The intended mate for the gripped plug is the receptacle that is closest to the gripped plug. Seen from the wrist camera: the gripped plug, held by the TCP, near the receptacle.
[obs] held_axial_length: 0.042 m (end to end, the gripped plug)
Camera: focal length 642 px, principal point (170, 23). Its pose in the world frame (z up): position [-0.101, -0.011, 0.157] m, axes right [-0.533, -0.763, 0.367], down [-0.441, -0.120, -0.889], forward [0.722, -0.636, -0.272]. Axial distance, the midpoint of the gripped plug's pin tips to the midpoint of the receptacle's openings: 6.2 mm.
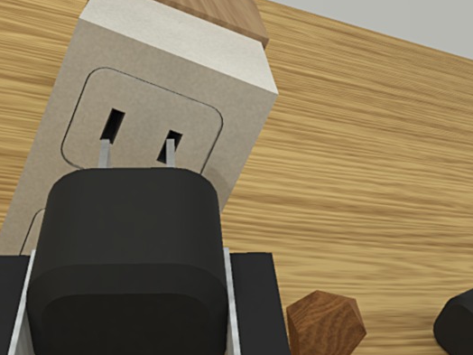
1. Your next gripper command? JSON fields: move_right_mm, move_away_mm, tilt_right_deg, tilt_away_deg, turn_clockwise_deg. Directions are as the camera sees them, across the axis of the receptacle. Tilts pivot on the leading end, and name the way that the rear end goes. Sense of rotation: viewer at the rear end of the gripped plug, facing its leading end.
{"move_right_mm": 0.0, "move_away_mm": 0.0, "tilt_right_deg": -4, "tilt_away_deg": -12, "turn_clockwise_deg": 22}

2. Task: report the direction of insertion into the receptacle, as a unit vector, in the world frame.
[0.80, -0.60, 0.00]

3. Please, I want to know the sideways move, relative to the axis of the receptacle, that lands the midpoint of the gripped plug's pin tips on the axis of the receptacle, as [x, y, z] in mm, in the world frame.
[0.0, 0.0, 0.0]

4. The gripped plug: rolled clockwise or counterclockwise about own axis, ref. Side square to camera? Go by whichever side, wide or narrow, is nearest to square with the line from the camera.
Counterclockwise

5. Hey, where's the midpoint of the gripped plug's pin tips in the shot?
(138, 150)

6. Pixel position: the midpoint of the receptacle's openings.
(141, 136)

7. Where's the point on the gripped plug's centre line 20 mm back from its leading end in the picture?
(134, 226)

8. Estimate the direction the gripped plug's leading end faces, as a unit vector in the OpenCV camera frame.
[-0.01, -0.47, 0.88]

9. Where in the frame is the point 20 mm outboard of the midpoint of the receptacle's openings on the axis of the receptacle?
(132, 187)

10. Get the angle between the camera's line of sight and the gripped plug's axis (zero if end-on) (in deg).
40

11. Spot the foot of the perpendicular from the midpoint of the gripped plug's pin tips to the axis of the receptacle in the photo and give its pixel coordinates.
(138, 150)

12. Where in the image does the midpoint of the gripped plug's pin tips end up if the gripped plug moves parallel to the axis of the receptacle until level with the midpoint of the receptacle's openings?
(140, 136)

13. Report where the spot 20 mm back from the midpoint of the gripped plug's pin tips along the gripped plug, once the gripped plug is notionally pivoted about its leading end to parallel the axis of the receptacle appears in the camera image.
(129, 206)

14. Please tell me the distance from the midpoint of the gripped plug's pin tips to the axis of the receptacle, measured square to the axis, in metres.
0.0001

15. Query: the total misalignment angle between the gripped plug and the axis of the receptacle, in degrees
12
